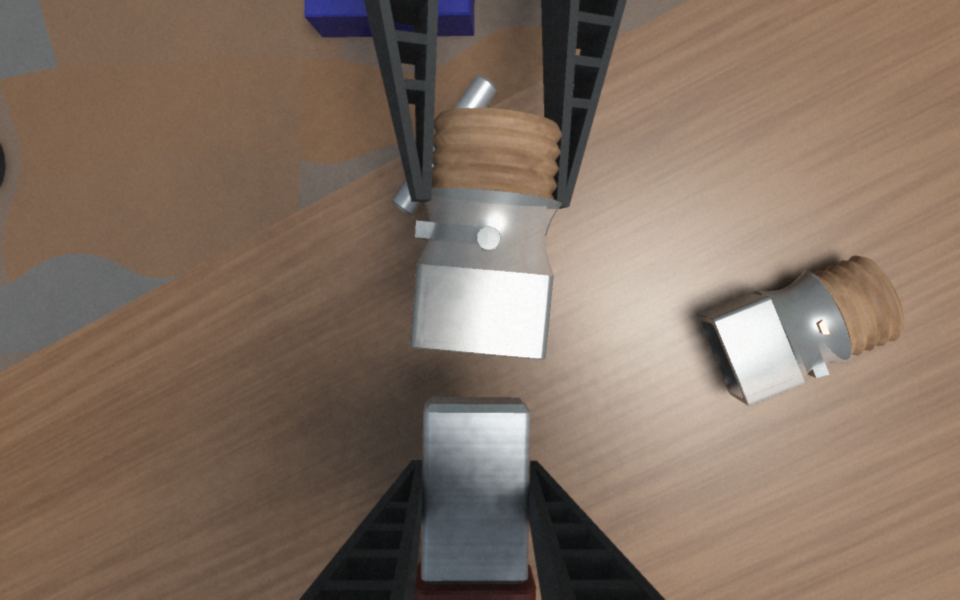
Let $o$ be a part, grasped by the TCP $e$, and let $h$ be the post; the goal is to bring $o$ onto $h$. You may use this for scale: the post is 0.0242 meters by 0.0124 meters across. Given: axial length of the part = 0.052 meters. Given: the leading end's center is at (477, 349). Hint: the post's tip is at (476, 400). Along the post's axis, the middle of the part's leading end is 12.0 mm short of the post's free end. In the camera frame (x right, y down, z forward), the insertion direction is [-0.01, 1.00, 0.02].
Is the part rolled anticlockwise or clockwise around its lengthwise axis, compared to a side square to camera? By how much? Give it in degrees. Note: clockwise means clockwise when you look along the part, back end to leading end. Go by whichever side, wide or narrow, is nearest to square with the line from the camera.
Anticlockwise, 1 deg
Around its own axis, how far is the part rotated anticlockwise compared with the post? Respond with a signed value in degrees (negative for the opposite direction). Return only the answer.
-1
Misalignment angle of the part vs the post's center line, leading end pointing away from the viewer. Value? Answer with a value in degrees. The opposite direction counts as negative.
1
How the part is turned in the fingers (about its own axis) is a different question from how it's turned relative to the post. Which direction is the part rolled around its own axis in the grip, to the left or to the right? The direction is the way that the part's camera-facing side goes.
Left
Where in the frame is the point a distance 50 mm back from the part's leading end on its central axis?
(497, 132)
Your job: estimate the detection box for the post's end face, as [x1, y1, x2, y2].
[430, 396, 523, 404]
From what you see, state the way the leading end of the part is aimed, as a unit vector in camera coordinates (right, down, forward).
[-0.09, 1.00, 0.03]
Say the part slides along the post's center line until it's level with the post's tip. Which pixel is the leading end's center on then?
(476, 400)
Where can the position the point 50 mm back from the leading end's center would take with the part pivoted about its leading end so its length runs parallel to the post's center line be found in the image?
(480, 132)
